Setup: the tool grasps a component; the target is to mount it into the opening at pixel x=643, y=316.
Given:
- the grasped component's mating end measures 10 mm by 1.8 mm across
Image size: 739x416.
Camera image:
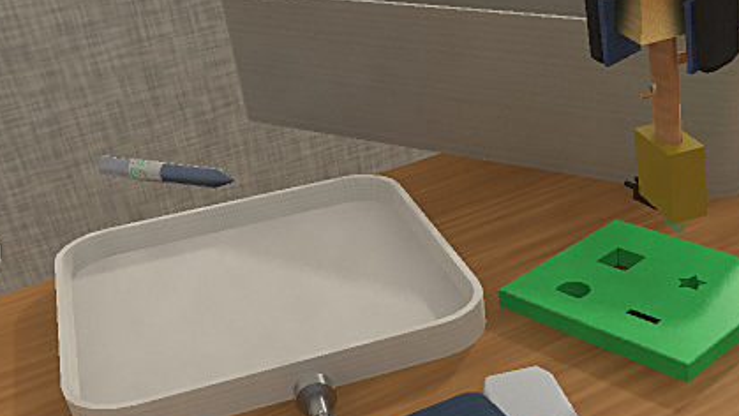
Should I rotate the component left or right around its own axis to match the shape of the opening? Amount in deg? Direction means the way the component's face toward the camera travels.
32° right
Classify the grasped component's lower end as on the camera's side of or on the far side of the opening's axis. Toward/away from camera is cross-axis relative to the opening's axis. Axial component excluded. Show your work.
Tip at [673, 226], opening at [643, 316]
Gap along the axis ≈ 23.8 mm
Pushed straight in, it lands at [670, 298]
Its miss has a component of 18.0 px away from the camera
Scale that way ≈ 1.72 px/mm
Offset = 18.0 / 1.72 = 10.5 mm
Answer: Far side
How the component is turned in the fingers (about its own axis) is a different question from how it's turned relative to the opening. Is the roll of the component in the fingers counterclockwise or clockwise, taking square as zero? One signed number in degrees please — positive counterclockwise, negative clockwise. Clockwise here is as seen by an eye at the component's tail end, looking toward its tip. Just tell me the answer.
-32
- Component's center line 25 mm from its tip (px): [668, 142]
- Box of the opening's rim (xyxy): [625, 308, 661, 324]
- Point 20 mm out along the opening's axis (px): [644, 255]
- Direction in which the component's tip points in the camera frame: [0.17, 0.81, 0.57]
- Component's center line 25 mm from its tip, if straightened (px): [677, 142]
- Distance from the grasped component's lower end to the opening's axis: 13.1 mm
